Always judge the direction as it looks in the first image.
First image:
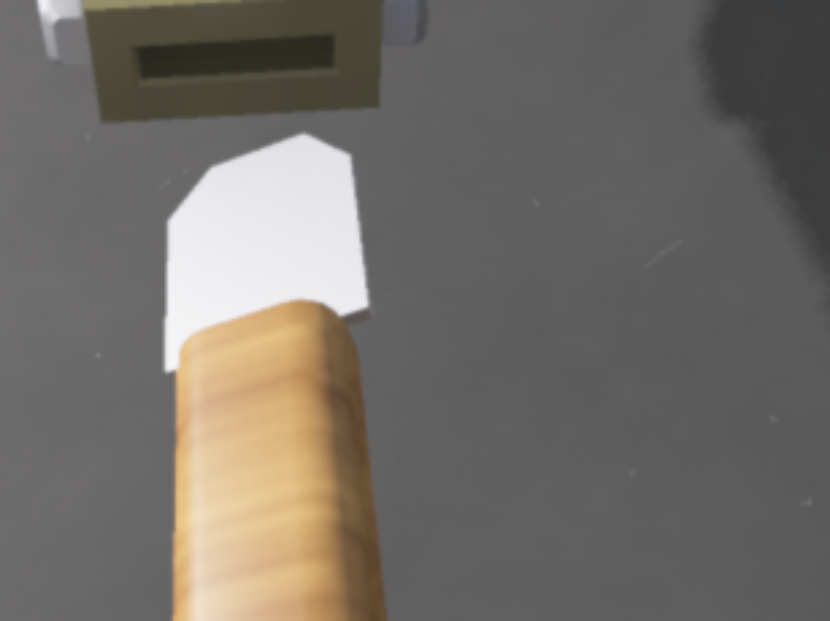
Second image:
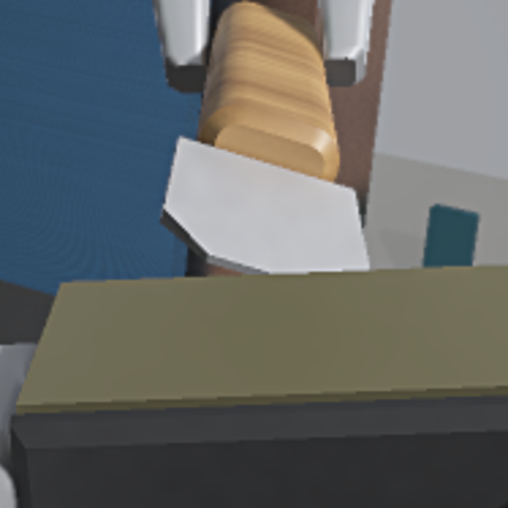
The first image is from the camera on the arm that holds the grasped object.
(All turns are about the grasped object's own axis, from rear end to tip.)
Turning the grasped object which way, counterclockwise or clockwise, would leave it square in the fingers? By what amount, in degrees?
Clockwise, 20°
